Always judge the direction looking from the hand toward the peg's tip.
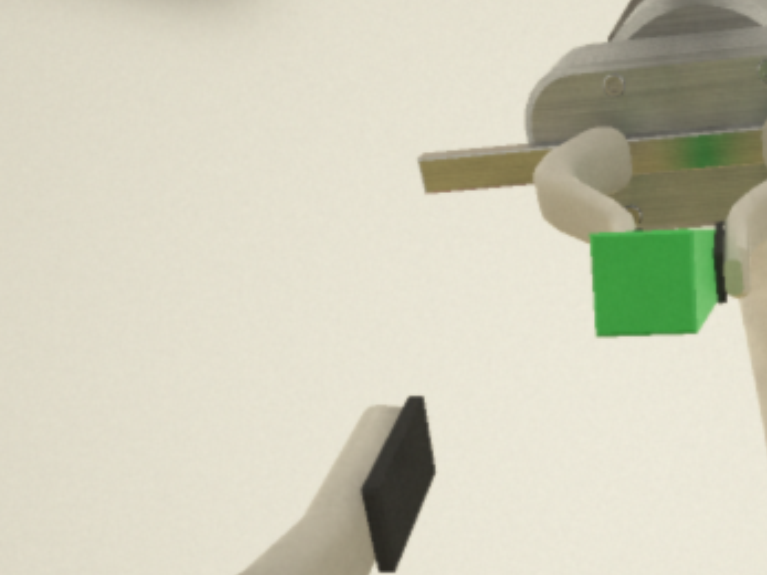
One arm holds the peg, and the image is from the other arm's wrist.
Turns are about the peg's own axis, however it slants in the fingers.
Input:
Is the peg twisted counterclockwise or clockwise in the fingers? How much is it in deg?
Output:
Counterclockwise, 2°
